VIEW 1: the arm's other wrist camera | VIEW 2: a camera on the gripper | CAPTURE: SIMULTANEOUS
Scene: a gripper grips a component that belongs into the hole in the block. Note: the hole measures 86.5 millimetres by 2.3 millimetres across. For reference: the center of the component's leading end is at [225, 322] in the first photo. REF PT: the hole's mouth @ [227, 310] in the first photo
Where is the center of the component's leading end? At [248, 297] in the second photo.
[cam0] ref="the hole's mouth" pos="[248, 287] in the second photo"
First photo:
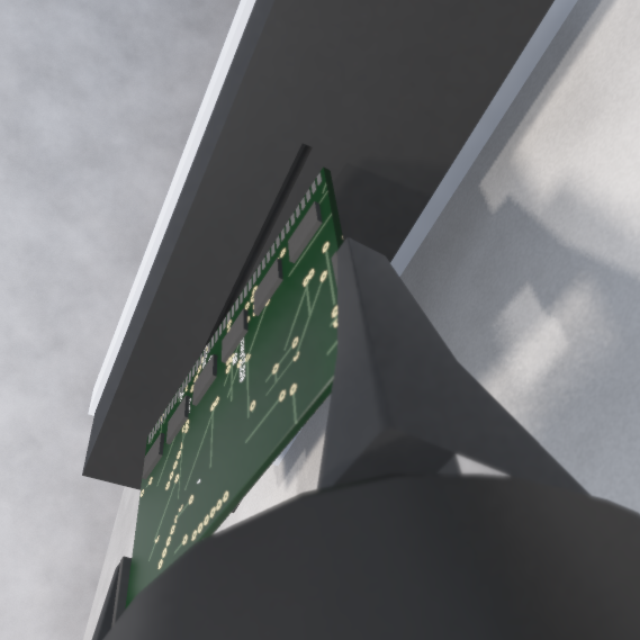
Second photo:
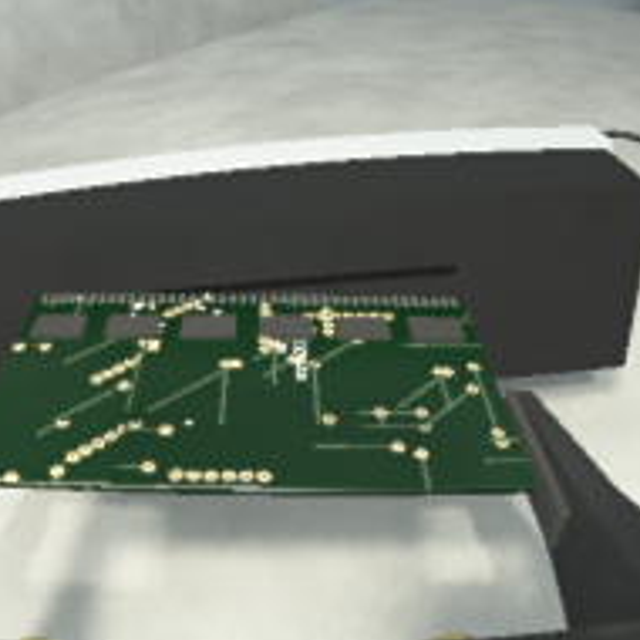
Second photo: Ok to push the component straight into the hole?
Not yet. Twist the component 5.7 degrees counterclockwise, as seen from its tail end. Then guide it straight in.
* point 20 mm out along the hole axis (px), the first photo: [226, 365]
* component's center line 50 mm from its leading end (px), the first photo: [221, 495]
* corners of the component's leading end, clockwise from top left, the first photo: [317, 174], [324, 178], [156, 433], [150, 431]
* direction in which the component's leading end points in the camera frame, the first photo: [-0.03, -0.67, 0.74]
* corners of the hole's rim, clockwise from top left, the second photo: [50, 302], [449, 265], [449, 275], [52, 311]
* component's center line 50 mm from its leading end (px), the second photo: [240, 466]
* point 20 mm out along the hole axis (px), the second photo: [248, 338]
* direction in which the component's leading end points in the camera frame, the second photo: [0.04, -0.57, 0.82]
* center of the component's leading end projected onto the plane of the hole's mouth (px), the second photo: [248, 285]
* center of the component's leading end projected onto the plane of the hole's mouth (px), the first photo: [225, 310]
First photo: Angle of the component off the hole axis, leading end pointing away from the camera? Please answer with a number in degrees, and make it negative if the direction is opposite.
-1.5
